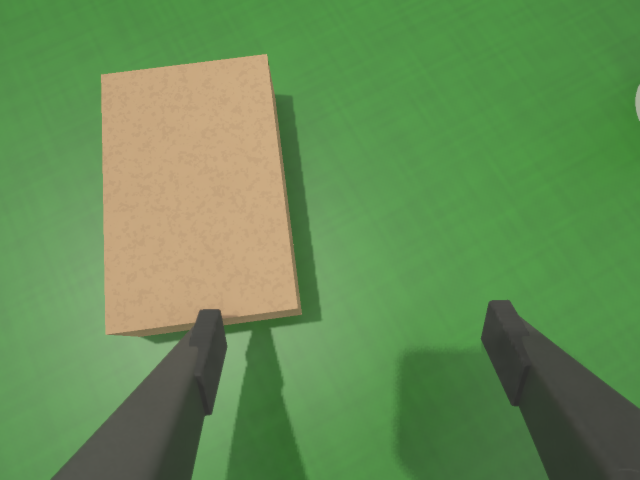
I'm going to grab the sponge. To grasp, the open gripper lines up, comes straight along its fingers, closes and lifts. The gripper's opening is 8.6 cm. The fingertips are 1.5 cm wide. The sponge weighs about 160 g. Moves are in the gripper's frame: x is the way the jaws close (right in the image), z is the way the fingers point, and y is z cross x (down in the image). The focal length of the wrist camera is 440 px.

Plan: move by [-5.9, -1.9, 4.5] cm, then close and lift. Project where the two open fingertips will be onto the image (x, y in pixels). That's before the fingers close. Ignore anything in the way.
[89, 219] and [305, 213]

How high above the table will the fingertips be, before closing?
1.6 cm

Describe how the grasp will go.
It's held firmly, and lifts cleanly.
